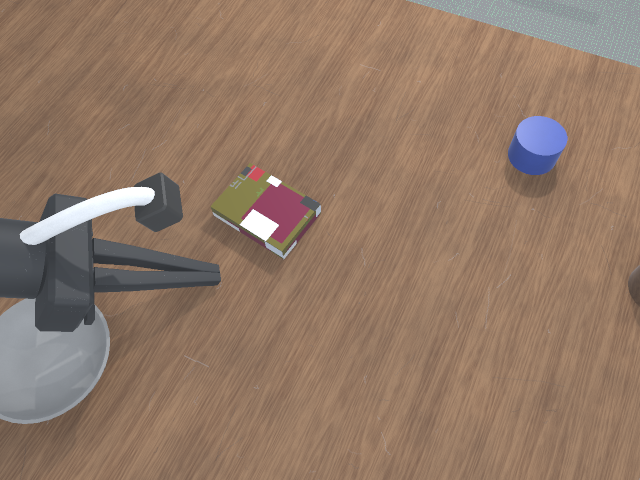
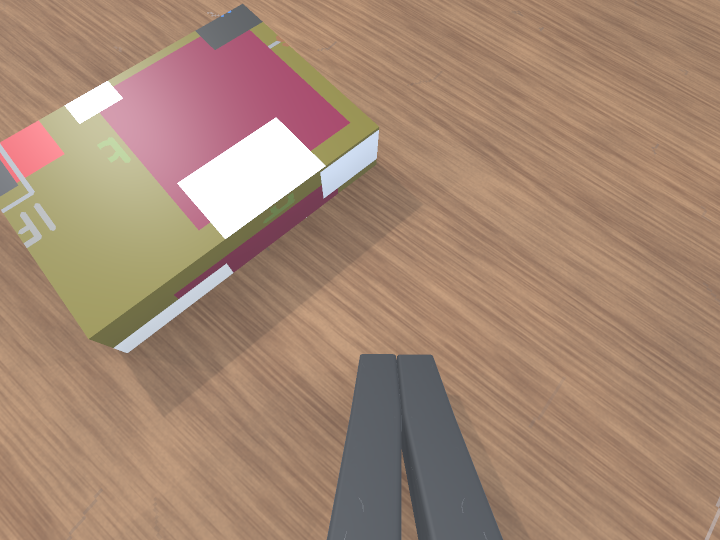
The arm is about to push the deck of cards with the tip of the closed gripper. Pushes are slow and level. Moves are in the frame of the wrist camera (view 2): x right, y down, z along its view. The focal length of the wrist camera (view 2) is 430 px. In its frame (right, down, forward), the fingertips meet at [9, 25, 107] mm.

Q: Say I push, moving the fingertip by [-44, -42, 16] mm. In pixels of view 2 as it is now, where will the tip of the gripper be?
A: [236, 209]

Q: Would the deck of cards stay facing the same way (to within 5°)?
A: Yes.
